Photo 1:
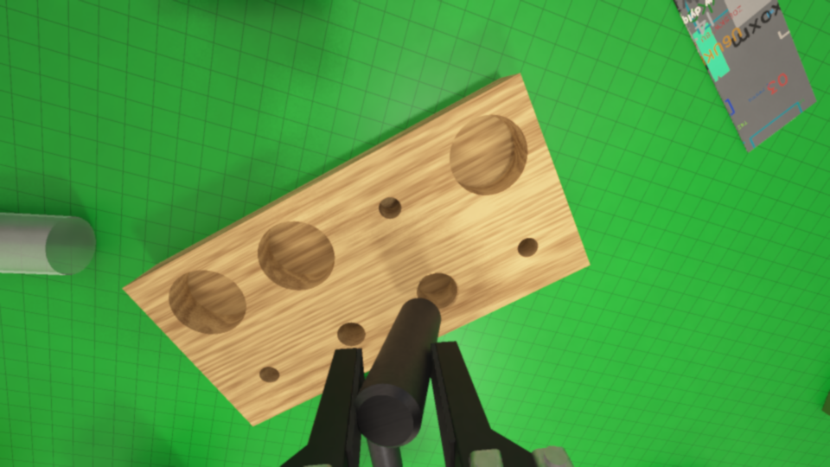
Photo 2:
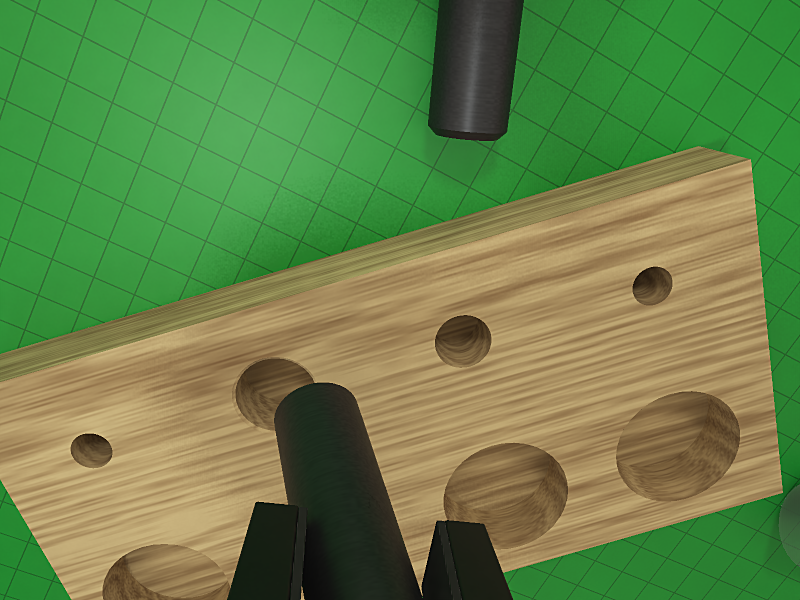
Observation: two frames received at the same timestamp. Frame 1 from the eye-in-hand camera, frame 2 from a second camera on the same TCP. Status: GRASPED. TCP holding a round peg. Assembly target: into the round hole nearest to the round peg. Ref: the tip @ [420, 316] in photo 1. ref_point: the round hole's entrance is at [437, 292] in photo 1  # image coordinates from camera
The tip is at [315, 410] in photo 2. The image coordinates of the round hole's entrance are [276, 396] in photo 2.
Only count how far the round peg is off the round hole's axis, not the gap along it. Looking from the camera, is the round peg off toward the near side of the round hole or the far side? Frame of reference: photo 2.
Near side
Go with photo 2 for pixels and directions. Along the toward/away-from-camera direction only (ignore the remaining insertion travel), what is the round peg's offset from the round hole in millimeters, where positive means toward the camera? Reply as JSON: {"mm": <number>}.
{"mm": 4.5}
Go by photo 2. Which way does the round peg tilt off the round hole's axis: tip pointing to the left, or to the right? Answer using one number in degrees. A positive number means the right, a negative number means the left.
-13
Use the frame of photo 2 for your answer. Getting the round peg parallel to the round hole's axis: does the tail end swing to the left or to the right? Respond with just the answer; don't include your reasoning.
Left
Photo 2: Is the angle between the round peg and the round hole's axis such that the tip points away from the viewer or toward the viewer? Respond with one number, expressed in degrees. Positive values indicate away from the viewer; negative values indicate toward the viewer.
-10
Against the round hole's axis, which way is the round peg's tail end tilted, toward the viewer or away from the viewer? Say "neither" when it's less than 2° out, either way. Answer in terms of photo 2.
Away
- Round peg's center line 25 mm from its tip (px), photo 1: [411, 343]
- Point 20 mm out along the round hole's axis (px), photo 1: [444, 315]
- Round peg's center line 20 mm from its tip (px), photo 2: [331, 475]
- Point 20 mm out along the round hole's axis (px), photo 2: [267, 441]
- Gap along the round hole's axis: 12.6 mm
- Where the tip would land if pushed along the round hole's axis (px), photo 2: [317, 384]
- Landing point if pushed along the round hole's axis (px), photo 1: [418, 301]
